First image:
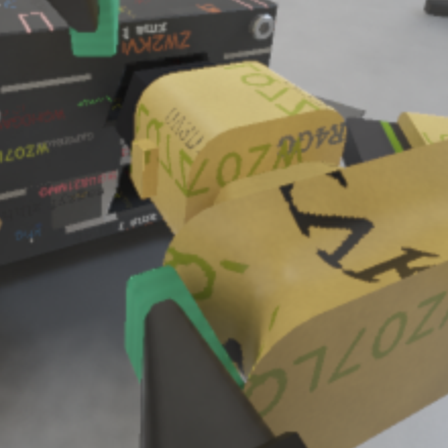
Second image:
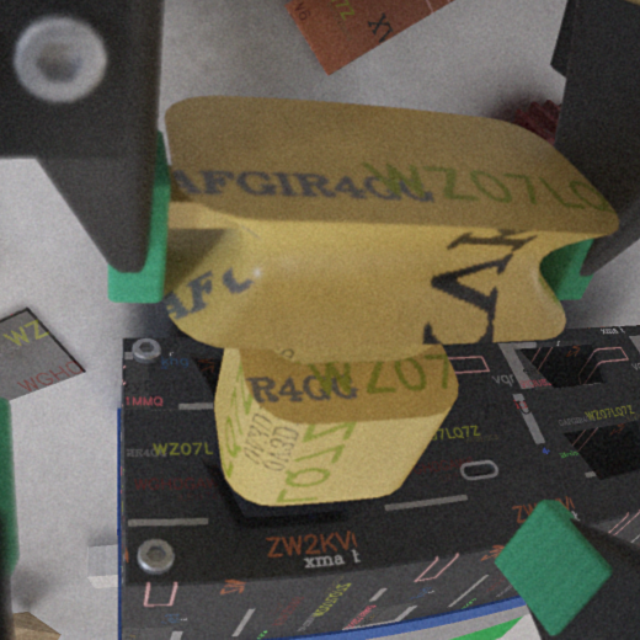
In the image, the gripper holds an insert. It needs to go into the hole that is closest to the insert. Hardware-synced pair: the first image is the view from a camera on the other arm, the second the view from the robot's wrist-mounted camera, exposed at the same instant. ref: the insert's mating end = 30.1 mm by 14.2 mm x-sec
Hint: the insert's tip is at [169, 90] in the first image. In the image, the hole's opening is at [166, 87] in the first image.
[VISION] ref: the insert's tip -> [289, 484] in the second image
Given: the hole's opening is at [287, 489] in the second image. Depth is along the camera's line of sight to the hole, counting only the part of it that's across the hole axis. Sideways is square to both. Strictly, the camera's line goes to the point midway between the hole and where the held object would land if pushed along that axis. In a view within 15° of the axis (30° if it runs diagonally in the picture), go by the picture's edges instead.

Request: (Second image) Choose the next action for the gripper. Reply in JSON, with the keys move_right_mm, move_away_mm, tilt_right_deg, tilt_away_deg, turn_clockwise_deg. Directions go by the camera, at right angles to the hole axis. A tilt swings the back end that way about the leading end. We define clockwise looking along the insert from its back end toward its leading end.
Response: {"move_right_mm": 0.0, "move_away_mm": 0.0, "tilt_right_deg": 0, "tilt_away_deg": 0, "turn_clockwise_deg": 0}
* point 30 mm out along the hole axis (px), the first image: [231, 150]
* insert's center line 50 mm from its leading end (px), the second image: [364, 296]
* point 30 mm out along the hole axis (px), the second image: [327, 396]
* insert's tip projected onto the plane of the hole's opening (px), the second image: [287, 489]
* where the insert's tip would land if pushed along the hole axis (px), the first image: [166, 87]
